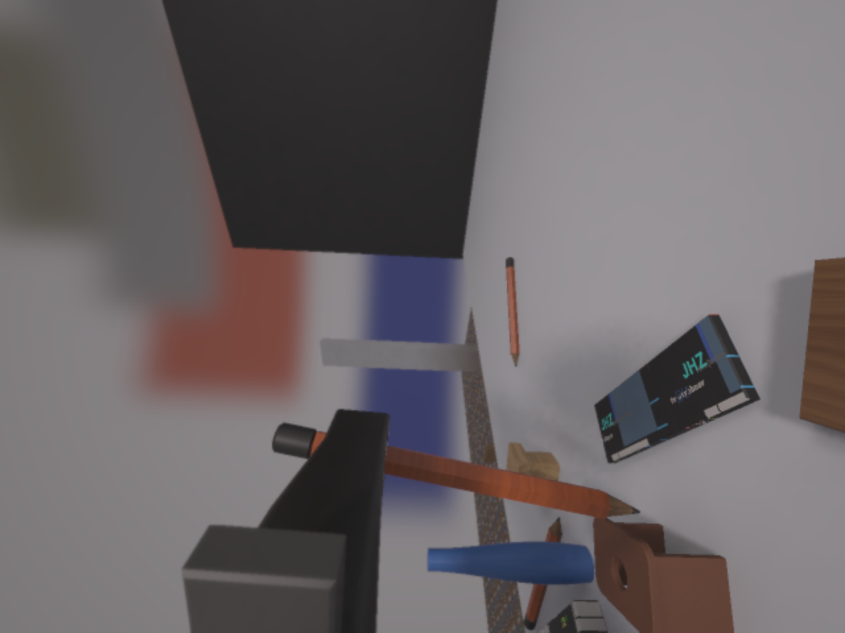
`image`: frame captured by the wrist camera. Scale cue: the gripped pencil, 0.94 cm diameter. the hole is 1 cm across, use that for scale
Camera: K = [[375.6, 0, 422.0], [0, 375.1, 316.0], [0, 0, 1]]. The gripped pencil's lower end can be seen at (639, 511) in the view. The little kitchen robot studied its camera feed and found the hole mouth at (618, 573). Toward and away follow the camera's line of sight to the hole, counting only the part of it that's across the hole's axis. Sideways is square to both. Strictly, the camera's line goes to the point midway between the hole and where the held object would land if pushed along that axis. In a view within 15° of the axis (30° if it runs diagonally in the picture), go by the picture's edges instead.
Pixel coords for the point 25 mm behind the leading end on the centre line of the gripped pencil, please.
(569, 497)
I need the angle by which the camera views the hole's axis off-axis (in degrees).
64
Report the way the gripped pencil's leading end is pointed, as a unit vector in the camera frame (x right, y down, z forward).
[0.97, 0.23, 0.06]
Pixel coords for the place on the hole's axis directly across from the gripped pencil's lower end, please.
(610, 573)
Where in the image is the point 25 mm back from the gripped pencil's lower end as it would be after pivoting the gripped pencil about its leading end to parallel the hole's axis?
(566, 509)
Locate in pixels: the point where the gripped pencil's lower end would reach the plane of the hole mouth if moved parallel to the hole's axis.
(648, 512)
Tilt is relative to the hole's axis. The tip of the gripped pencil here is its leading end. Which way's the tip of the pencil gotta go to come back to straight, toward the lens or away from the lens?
Toward
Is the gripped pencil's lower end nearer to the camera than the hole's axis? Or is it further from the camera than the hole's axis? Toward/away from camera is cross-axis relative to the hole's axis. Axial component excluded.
nearer
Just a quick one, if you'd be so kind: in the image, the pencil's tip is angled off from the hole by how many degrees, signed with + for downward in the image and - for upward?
+8°
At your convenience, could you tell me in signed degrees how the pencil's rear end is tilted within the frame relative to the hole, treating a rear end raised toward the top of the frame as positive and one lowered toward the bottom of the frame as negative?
+8°
